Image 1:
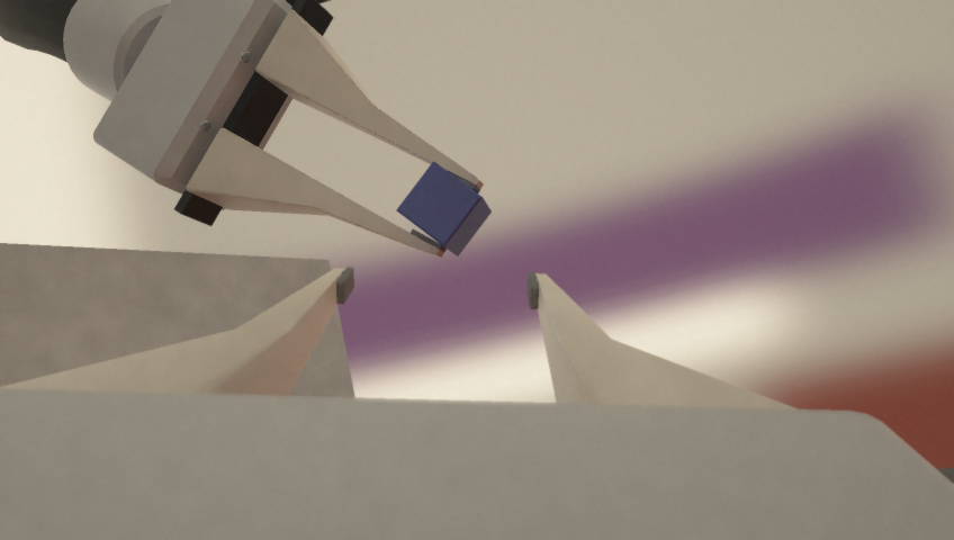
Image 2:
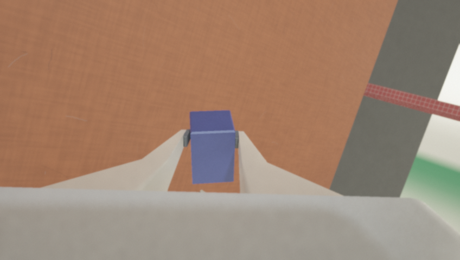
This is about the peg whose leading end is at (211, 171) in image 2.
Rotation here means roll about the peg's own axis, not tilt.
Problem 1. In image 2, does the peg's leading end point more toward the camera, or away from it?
Away
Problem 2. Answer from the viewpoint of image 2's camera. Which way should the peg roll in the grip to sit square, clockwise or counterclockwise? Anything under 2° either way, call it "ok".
Clockwise
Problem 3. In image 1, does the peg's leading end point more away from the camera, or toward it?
Toward
